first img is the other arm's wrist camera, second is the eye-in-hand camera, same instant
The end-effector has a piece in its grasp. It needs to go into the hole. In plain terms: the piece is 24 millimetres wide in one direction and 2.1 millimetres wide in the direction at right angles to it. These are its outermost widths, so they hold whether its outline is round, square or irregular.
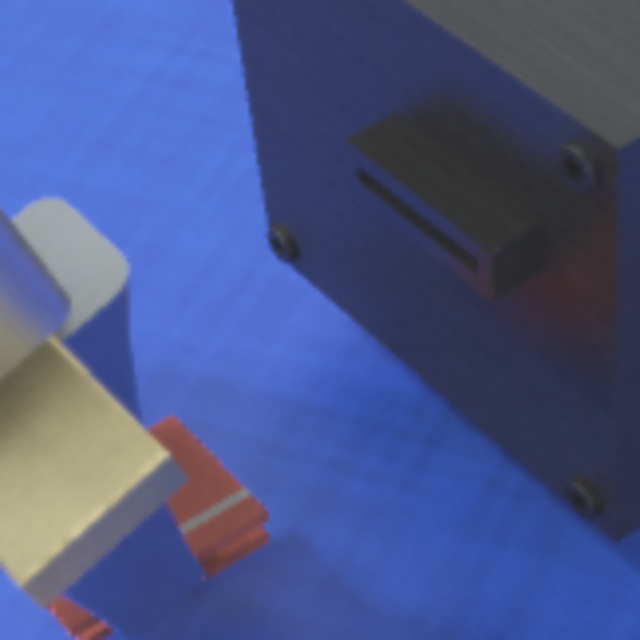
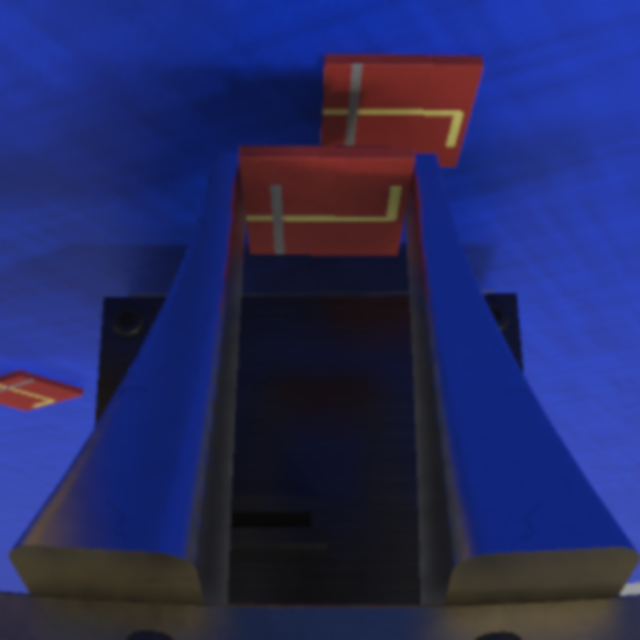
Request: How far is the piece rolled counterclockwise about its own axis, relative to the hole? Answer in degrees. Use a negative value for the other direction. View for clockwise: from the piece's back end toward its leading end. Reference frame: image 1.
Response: -1
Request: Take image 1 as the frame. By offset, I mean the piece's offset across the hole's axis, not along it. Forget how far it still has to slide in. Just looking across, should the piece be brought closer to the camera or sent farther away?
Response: closer
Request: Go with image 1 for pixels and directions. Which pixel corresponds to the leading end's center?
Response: (220, 466)
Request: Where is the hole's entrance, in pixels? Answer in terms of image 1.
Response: (416, 219)
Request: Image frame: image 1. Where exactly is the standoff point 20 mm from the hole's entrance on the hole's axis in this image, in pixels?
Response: (289, 291)
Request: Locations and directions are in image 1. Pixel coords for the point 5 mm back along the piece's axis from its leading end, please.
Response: (191, 483)
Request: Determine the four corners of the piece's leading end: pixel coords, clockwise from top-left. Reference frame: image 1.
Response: (173, 414), (268, 510), (270, 520), (175, 424)
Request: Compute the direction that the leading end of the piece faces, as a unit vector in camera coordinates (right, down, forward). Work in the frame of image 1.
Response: [0.79, -0.49, 0.36]
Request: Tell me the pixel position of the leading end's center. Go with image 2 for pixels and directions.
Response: (323, 249)
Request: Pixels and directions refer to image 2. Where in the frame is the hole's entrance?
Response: (240, 519)
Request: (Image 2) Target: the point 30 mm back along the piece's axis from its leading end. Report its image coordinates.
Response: (326, 159)
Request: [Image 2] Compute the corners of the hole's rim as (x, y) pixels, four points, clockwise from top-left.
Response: (169, 510), (311, 511), (311, 527), (169, 526)
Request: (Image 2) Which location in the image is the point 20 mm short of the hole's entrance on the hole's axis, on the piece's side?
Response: (230, 498)
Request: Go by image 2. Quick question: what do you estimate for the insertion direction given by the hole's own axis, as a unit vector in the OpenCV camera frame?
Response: [0.01, 0.48, 0.88]
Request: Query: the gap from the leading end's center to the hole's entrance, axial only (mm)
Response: 26.7 mm
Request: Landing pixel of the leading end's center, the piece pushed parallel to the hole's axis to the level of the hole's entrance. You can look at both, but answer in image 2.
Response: (323, 307)
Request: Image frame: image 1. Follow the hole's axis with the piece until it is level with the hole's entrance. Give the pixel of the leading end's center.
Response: (371, 376)
